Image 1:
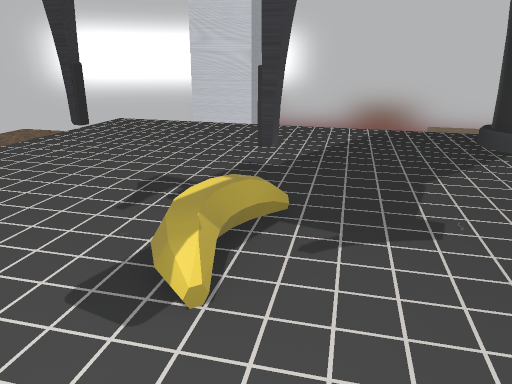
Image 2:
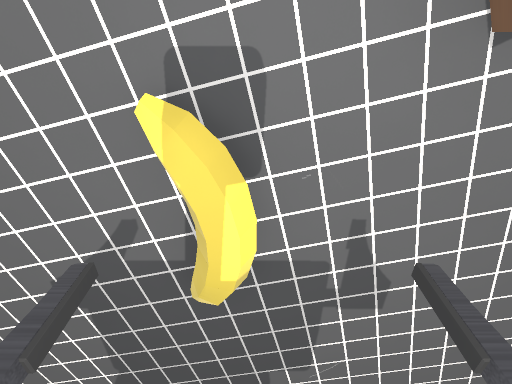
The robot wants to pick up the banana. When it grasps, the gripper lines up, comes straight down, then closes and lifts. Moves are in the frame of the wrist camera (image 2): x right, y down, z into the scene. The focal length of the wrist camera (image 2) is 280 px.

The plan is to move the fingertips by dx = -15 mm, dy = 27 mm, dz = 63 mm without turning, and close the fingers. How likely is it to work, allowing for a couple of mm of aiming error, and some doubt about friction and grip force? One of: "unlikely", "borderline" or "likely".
borderline

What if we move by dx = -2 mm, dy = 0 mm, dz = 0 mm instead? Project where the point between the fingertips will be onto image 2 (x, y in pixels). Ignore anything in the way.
[250, 268]

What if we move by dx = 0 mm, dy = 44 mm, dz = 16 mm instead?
[255, 368]

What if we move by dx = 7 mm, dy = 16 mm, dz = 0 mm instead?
[275, 316]

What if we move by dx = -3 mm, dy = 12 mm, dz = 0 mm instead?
[246, 302]
